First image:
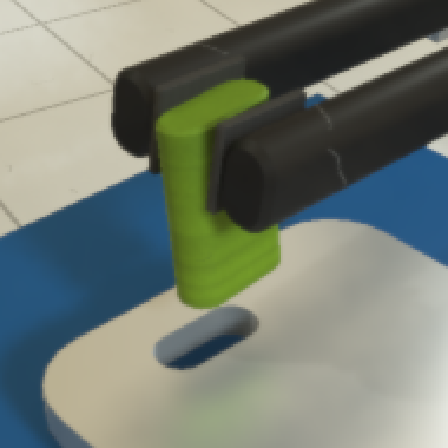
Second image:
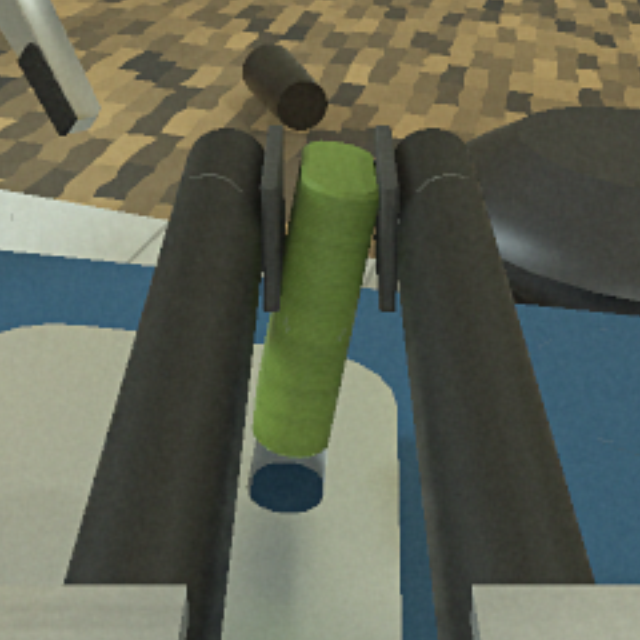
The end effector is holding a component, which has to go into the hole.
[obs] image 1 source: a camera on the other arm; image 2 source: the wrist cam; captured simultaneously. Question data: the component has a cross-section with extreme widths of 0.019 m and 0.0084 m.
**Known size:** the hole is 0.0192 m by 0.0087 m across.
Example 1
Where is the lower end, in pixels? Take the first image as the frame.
(230,279)

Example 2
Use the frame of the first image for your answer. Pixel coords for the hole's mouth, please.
(206,336)

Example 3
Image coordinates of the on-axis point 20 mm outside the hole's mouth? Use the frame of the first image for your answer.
(208,229)

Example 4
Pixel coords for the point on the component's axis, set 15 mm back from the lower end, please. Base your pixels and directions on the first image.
(222,194)

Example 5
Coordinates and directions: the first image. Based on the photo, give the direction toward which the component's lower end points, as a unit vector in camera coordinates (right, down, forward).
[0.13, 0.82, 0.55]

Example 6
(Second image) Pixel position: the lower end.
(290,415)

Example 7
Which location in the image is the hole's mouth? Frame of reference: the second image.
(288,463)

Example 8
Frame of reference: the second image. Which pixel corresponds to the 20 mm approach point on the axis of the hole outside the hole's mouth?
(303,307)

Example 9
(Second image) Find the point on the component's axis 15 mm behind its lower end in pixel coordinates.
(315,291)

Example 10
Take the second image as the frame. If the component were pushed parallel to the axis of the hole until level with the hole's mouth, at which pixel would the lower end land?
(283,486)

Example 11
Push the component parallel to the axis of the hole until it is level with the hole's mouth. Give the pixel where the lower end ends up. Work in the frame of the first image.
(228,325)

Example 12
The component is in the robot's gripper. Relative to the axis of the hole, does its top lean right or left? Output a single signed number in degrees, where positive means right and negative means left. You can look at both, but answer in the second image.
6

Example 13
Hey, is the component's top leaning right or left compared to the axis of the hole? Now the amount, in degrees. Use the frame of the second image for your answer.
Right, 6 degrees

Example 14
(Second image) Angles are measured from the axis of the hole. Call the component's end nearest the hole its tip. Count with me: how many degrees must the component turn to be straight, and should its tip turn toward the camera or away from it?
3 degrees, away from the camera.

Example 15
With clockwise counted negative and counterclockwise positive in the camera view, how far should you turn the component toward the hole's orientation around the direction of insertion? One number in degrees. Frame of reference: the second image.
-3°

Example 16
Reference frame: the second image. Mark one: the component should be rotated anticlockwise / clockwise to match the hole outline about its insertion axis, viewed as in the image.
clockwise

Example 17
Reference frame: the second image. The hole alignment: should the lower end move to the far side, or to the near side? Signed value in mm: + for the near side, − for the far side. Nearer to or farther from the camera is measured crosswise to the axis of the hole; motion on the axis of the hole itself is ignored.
-4.5

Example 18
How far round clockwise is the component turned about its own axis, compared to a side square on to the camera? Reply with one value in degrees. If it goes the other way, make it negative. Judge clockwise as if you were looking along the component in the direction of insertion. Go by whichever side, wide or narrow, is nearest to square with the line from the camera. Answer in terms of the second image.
-4

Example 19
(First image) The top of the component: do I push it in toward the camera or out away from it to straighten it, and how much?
In toward the camera, 2 degrees

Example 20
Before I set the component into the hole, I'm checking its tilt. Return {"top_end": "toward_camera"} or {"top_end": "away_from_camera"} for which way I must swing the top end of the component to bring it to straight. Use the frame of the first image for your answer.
{"top_end": "toward_camera"}

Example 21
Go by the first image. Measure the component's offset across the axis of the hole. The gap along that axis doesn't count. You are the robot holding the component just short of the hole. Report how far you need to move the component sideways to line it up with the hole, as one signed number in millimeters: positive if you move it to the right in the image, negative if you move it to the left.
-3.4 mm

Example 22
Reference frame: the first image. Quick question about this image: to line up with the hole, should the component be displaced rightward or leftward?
It should be displaced leftward.
